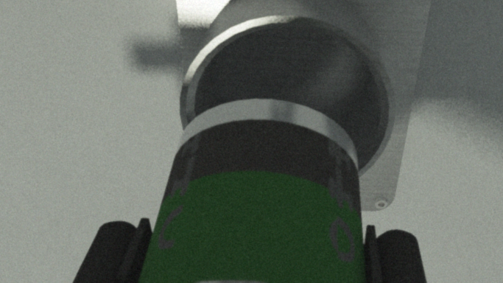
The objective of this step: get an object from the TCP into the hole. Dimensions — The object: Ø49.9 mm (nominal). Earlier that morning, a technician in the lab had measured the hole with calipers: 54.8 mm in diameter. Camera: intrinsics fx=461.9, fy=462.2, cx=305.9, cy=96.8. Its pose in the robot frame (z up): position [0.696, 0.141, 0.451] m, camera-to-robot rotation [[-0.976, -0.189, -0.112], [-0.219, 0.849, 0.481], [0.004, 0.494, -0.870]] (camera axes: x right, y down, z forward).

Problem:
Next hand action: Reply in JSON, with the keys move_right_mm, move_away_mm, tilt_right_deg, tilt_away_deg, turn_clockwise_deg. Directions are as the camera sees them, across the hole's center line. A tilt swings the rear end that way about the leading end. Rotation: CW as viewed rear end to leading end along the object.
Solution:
{"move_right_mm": 4.5, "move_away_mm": -8.1, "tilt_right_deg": 0, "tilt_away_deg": -15, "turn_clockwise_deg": 0}
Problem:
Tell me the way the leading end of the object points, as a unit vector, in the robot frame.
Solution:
[0.03, -0.25, -0.97]
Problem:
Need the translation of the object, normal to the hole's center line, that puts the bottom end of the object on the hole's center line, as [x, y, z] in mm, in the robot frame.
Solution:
[-3.5, -8.6, 0.0]
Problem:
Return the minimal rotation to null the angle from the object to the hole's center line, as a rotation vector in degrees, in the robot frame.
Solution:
[15, 2, 0]
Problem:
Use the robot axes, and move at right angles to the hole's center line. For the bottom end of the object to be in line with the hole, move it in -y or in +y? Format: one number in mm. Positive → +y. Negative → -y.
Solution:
-8.6
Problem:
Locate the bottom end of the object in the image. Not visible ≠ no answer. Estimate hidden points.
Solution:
[268, 156]
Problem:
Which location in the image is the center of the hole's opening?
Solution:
[287, 118]
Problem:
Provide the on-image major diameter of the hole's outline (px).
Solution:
189 px
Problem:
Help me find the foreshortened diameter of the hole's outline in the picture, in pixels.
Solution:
160 px
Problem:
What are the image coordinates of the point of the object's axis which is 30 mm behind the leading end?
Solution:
[258, 256]
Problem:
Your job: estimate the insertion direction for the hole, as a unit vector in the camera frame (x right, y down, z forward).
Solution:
[0.00, -0.49, 0.87]
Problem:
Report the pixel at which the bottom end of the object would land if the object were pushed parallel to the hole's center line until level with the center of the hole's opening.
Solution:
[270, 139]
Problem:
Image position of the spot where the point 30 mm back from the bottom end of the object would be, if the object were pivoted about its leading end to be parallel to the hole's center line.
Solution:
[259, 237]
